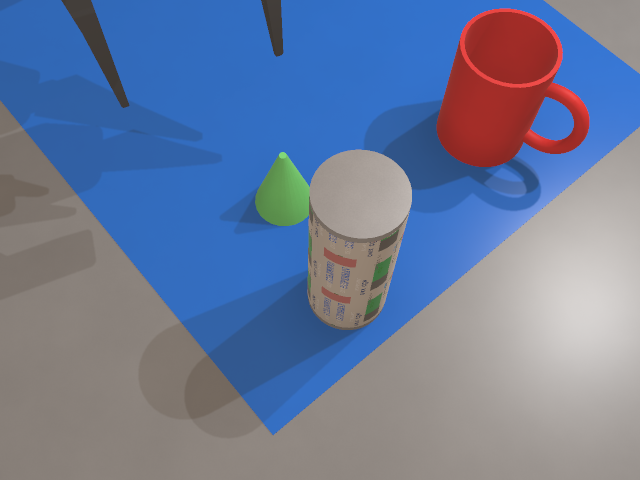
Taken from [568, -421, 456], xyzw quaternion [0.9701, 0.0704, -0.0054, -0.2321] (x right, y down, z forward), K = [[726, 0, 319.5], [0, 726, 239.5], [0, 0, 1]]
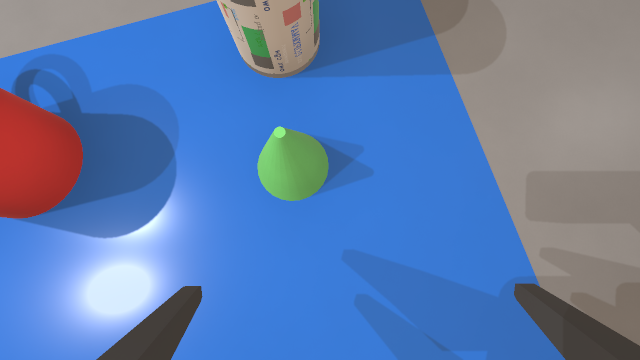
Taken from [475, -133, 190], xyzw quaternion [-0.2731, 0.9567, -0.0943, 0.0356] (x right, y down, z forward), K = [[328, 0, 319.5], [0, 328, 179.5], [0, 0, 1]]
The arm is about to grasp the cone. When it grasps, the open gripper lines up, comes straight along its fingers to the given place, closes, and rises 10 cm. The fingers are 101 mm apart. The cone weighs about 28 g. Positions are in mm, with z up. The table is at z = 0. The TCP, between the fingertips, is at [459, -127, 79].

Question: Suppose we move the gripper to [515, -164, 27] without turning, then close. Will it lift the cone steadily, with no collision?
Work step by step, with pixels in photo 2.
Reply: Open fingertips: [192, 154] and [387, 152]
Their height above the table: 27 mm
Way in: clear.
The fingers overlap it by 20 mm from their tips.
Width at the pads: 24 mm
Once gripped, the pads press on it about 20° from head-on.
Weight: about 28 g
Center of mass: [290, 158]
The pads can hold that.
Answer: Yes.
